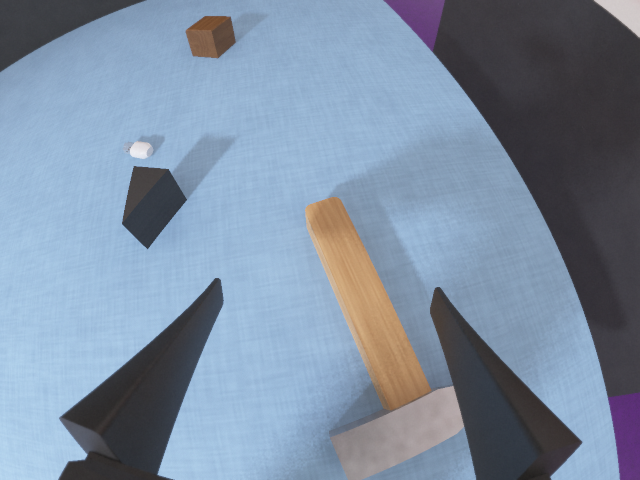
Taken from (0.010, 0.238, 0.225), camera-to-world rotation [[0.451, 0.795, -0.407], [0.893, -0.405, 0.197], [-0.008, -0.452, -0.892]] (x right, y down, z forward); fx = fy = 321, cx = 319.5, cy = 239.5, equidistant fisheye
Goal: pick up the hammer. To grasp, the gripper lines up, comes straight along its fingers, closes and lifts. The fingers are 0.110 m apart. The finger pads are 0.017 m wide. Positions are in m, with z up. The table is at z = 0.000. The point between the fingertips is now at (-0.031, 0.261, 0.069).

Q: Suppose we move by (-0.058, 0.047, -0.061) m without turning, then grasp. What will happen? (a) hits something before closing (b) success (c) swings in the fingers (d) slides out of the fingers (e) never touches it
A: c

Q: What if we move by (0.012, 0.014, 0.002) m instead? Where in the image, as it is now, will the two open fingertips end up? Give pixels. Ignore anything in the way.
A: (253, 297) and (465, 303)

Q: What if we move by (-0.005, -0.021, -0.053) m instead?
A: (215, 320) and (377, 330)
